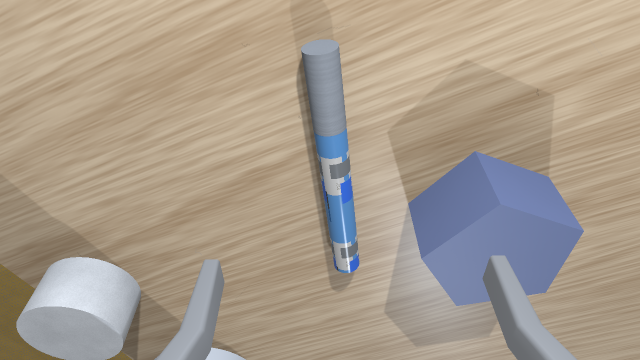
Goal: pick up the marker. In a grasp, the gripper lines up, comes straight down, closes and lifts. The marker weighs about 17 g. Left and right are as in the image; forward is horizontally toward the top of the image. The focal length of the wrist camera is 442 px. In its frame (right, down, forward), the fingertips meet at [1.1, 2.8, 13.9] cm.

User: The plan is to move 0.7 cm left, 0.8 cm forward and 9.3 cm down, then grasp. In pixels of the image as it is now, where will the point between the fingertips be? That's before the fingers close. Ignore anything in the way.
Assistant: [326, 101]

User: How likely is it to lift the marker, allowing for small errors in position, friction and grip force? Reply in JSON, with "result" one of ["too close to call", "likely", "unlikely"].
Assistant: {"result": "likely"}

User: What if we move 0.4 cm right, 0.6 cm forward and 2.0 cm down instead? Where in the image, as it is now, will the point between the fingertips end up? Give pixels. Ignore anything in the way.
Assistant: [362, 213]

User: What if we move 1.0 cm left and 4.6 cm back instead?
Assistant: [321, 348]

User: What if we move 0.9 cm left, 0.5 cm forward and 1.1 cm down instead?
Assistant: [323, 233]

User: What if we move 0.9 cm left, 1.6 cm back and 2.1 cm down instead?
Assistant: [323, 253]
